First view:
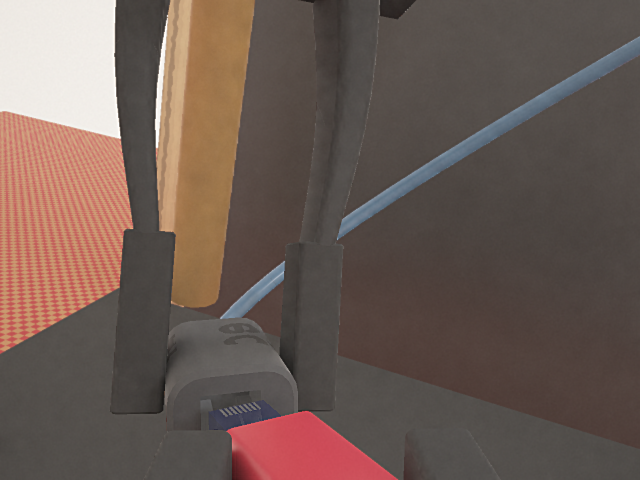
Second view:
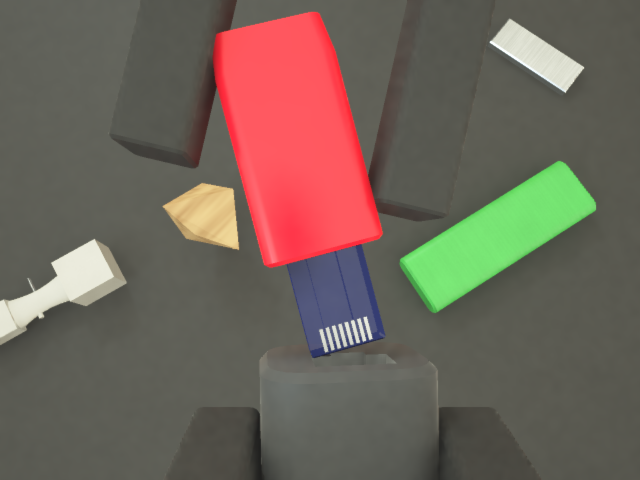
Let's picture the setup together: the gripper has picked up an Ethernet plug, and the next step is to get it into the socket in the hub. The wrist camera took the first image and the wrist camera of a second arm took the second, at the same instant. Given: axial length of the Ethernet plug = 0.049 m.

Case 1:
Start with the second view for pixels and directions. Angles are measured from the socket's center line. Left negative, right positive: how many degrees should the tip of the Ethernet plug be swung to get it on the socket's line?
-14°

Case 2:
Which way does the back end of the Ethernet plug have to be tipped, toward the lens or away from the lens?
Away from the lens

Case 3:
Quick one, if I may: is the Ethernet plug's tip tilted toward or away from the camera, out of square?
Away

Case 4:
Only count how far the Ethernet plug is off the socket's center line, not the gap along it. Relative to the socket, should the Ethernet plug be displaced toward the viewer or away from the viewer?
Toward the viewer

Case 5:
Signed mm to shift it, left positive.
-0.9 mm

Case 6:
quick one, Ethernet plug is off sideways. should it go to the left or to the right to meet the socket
to the right
